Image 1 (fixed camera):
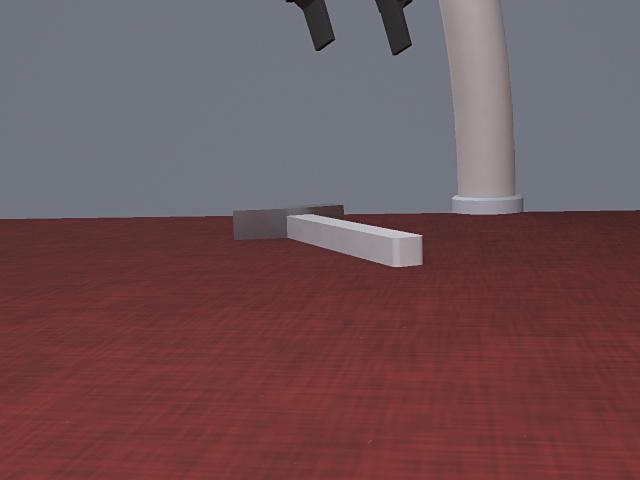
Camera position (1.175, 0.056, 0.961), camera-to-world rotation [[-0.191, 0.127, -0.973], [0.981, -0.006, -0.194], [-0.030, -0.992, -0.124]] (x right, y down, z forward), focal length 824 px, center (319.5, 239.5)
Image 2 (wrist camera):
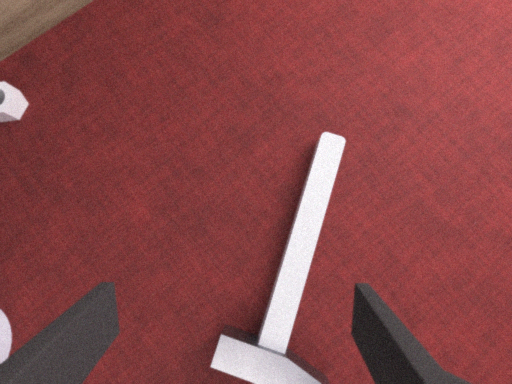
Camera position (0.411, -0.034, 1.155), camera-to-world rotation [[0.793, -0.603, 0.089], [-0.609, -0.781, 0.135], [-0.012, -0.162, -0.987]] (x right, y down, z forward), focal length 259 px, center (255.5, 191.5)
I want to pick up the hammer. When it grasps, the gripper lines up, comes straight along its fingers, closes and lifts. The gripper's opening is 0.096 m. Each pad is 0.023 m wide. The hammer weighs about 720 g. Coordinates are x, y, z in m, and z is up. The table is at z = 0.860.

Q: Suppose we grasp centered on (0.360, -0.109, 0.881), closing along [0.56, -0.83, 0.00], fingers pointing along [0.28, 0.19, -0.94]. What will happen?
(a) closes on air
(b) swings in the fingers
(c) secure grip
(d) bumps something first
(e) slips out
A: c
